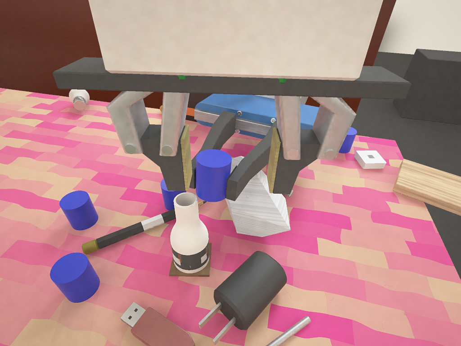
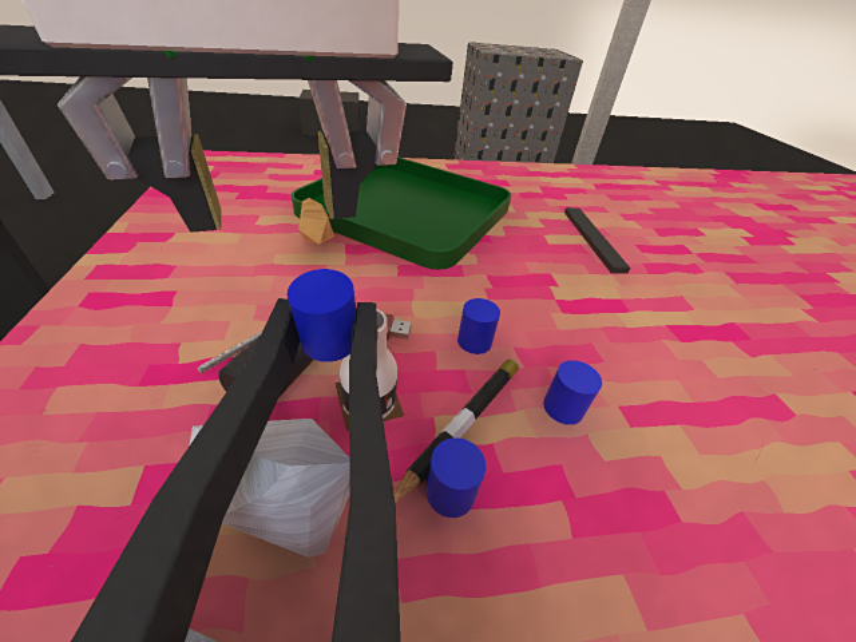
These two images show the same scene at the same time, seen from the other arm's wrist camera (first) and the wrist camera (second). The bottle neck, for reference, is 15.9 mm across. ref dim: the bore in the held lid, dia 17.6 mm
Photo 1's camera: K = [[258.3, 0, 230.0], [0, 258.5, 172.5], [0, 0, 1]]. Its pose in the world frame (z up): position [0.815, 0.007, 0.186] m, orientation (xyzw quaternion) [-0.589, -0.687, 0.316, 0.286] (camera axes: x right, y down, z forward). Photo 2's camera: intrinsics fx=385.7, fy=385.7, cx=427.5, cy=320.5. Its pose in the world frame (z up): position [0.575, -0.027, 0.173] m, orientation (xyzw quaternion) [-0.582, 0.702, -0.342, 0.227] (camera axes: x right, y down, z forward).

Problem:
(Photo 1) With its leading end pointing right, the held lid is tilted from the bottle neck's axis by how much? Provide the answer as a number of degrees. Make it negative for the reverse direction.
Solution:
-4
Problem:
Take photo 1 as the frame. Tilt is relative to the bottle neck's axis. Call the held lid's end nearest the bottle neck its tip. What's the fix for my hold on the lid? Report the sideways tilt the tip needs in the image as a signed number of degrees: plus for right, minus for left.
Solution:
4°
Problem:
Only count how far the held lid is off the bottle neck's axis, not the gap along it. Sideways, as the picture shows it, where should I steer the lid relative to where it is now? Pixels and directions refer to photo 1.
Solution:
Further left
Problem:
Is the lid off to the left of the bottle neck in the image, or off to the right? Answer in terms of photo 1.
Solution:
It's off to the right.
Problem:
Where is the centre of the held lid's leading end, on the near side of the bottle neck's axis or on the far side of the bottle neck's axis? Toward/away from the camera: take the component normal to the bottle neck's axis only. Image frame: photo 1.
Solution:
Far side
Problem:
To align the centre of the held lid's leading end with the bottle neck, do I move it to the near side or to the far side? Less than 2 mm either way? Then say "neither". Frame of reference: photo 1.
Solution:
Near side
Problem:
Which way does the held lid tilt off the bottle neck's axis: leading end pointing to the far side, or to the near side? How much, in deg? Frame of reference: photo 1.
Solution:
Near side, 1 deg
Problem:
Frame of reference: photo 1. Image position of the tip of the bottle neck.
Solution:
(185, 199)
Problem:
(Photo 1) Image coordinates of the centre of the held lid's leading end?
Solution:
(212, 191)
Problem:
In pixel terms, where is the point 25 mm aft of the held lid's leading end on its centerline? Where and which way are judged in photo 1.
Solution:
(213, 160)
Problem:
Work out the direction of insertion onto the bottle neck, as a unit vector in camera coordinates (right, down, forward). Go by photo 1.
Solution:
[-0.02, 0.82, 0.58]
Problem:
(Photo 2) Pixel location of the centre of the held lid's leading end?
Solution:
(330, 339)
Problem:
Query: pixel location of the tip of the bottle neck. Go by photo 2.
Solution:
(368, 320)
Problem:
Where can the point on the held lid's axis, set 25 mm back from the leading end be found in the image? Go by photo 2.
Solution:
(321, 294)
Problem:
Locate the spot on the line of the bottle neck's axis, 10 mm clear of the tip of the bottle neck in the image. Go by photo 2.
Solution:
(368, 302)
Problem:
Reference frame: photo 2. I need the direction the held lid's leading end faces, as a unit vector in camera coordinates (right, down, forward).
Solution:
[-0.06, 0.67, 0.74]
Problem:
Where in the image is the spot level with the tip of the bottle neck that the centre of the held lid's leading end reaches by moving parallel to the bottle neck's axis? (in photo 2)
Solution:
(331, 340)
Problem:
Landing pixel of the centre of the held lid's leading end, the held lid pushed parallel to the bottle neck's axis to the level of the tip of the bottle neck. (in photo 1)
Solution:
(212, 192)
